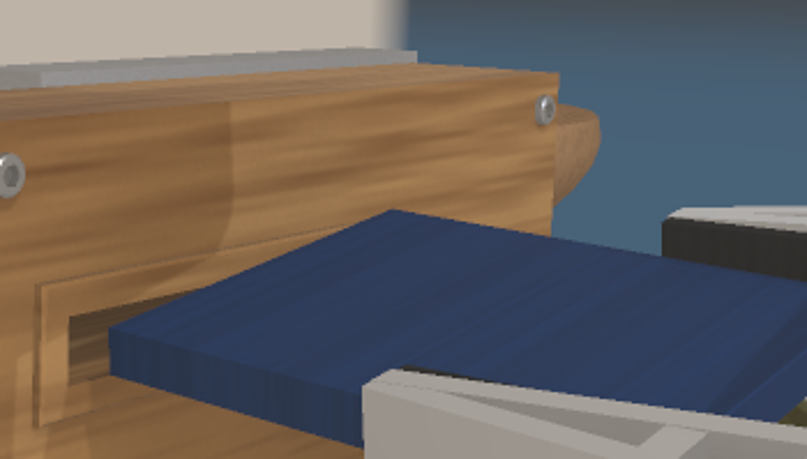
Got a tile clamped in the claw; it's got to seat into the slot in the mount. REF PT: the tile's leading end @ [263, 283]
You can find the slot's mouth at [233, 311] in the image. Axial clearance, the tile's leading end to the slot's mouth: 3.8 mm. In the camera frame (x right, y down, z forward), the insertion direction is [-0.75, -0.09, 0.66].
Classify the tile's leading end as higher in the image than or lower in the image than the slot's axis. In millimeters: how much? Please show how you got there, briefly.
Leading end at [263, 283], slot at [233, 311]
Gap along the axis ≈ 3.8 mm
Pushed straight in, it lands at [237, 278]
Its miss has a component of 33.4 px up in the image
Scale that way ≈ 8.34 px/mm
Offset = 33.4 / 8.34 = 4.0 mm
Final answer: Higher, 4.0 mm
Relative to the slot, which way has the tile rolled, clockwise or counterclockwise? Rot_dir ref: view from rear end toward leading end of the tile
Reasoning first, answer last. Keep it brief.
Across its leading end, its midline runs from [263, 261] to [264, 304]
Matched to the slot, that would run from [265, 261] to [262, 305]
So it's rolled about 7° counterclockwise
Final answer: Counterclockwise
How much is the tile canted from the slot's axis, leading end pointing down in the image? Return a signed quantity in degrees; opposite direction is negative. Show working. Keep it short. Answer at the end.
Leading end at [263, 283]
50 mm back along its center line: [673, 375]
If it were straight, that would be at [674, 358]
The difference has a component of 16.4 px down in the image
At about 10.16 px/mm, that's 16.4 / 10.16 = 1.6 mm
Its rear end leans asin(1.6 / 50) = 2° that way, so its leading end points up in the image
Final answer: -2
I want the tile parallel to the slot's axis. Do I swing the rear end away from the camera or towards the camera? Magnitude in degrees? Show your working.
If it were straight, the tile would be seen about 55° from end-on
It's seen about 56° from end-on
Its rear end leans 56 - 55 = 1° away from the camera, so its leading end points towards the camera
Final answer: Towards, 1°
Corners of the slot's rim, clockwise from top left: [68, 316], [366, 251], [364, 307], [67, 386]
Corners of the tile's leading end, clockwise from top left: [106, 327], [390, 208], [390, 247], [108, 374]
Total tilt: 2°
